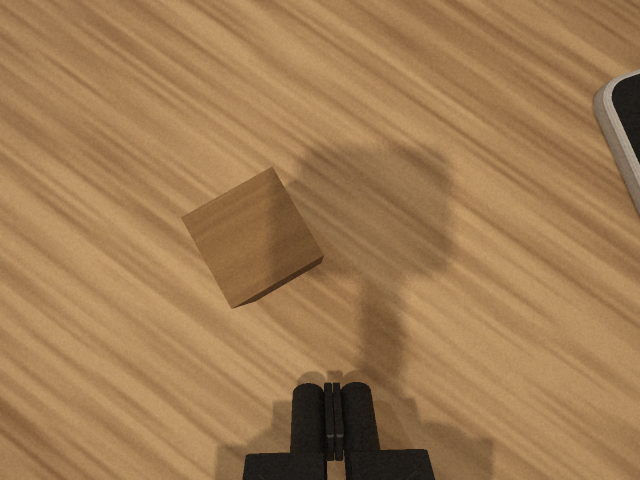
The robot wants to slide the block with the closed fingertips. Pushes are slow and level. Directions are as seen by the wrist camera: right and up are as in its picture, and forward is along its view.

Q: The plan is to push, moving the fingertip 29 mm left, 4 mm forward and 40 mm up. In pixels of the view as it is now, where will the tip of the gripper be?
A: (246, 272)

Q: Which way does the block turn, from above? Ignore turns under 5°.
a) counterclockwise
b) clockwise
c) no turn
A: b
